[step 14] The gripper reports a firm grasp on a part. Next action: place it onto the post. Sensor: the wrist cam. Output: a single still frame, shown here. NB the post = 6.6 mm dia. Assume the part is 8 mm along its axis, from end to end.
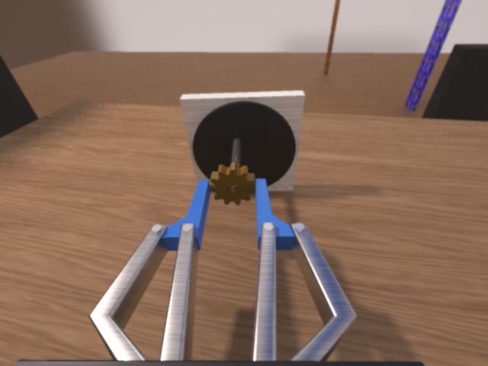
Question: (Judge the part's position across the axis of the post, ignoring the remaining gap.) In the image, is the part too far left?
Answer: Yes

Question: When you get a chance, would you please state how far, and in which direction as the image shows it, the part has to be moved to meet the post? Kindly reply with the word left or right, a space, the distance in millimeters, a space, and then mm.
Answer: right 1.1 mm

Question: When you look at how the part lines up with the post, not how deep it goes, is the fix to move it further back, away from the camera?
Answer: Yes

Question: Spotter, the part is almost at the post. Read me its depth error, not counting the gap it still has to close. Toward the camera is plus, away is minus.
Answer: +1.8 mm

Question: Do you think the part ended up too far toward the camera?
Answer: Yes
